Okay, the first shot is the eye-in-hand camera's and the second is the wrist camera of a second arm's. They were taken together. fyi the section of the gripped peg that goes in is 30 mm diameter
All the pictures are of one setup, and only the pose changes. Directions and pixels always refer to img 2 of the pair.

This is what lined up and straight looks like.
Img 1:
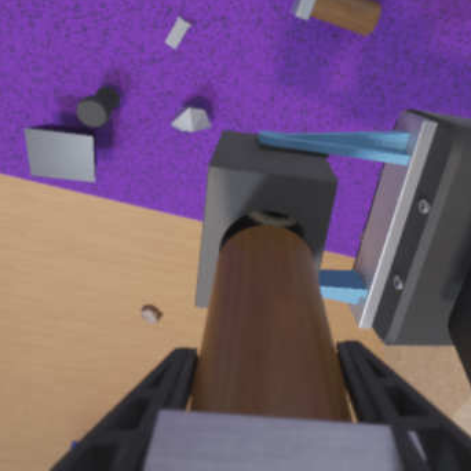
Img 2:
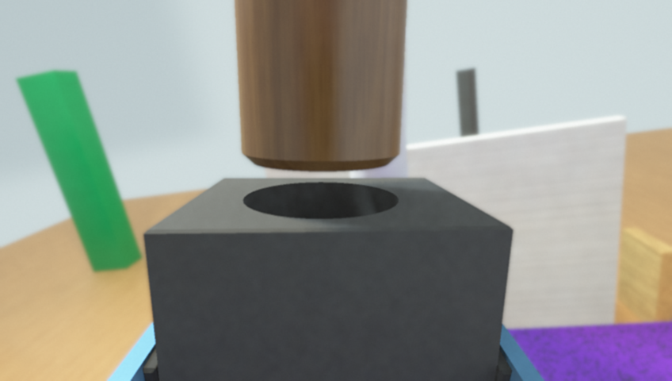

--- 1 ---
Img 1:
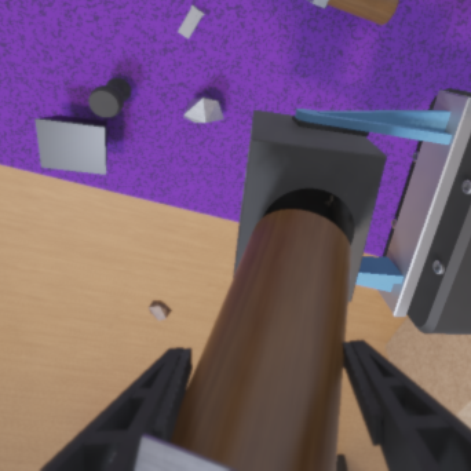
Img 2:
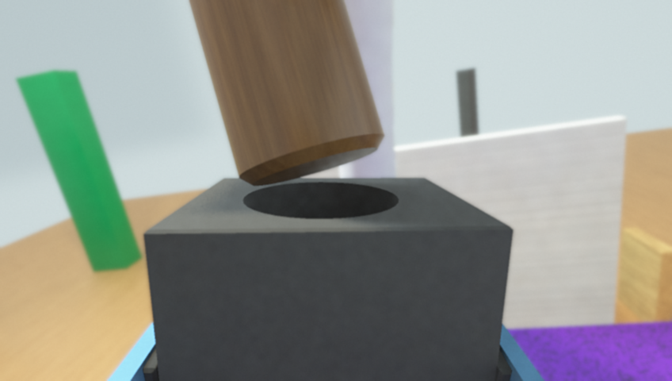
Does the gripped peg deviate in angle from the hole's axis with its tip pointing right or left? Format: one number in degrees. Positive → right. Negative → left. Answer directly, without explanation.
16
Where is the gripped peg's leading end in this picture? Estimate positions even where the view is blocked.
[315, 167]
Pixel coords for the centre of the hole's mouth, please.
[321, 196]
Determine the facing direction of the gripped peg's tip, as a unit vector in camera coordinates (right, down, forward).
[0.28, 0.96, -0.03]

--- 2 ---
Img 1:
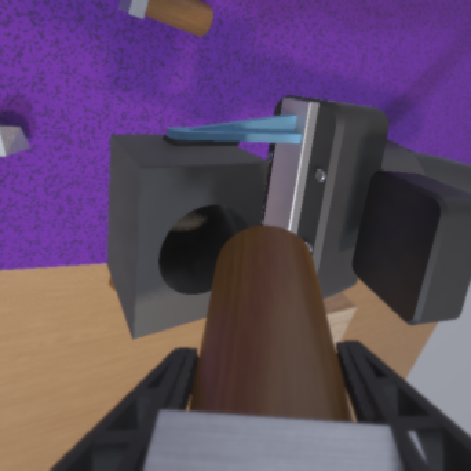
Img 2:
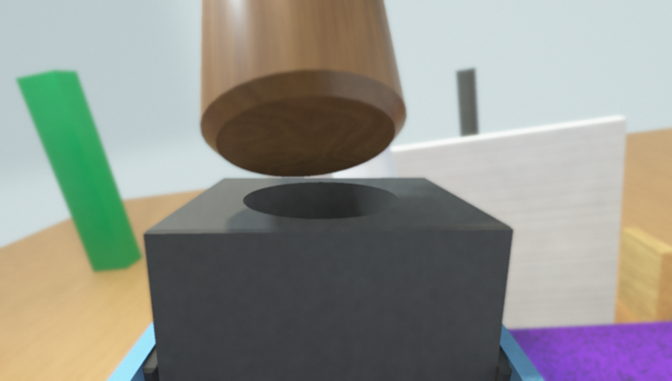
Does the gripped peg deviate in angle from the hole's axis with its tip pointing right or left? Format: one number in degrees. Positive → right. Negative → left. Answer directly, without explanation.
5
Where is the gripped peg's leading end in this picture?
[308, 146]
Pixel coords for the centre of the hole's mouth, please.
[321, 196]
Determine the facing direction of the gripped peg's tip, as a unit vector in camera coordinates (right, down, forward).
[0.11, 0.94, -0.32]

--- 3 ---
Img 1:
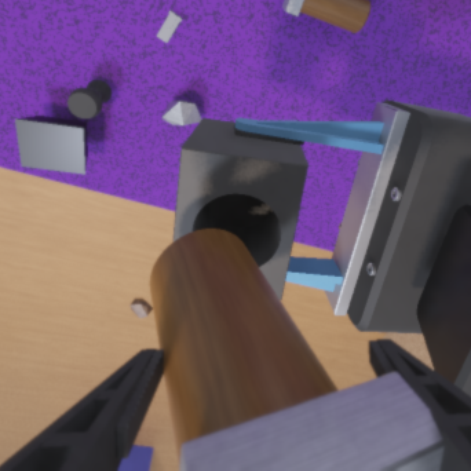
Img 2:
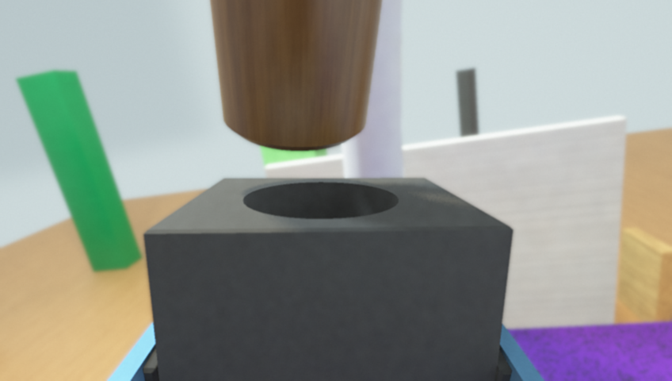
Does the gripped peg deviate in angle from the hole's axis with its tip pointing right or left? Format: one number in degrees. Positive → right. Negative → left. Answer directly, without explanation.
-2
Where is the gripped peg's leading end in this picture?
[296, 123]
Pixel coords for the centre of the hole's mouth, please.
[321, 196]
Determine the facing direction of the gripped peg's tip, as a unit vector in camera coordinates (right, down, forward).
[-0.08, 0.83, 0.55]

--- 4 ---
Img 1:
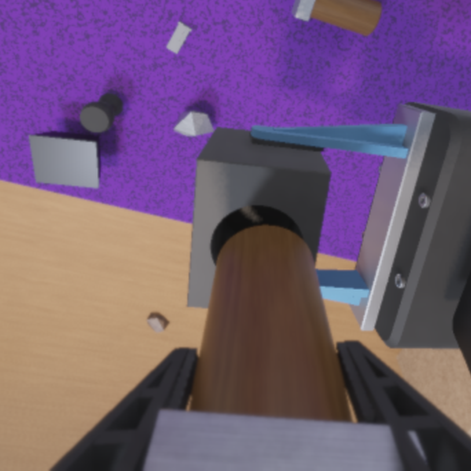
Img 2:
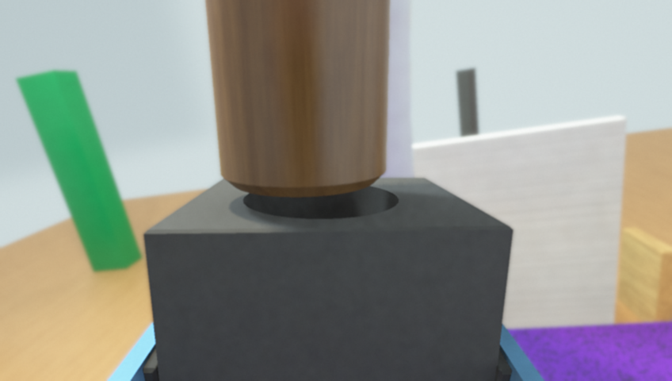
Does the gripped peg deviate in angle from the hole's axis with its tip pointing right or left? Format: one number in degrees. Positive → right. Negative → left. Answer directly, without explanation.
1
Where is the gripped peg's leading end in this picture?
[305, 179]
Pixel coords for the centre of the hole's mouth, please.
[321, 196]
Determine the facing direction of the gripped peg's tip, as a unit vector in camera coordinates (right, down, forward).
[0.01, 0.97, 0.23]
